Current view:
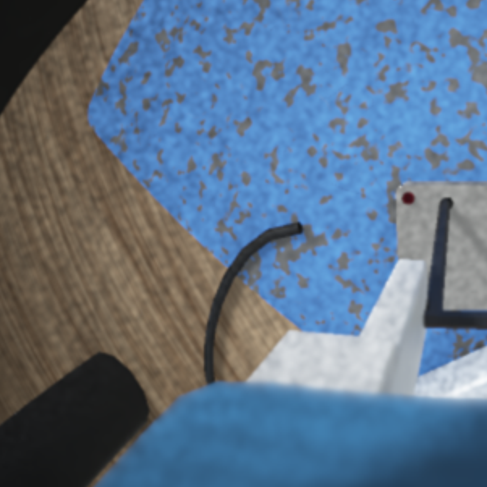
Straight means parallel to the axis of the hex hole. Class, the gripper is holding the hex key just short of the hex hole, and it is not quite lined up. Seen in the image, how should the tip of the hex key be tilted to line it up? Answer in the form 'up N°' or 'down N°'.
down 14°
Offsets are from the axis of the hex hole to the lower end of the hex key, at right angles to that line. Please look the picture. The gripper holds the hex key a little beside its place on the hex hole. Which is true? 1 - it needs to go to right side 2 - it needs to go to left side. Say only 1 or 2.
1
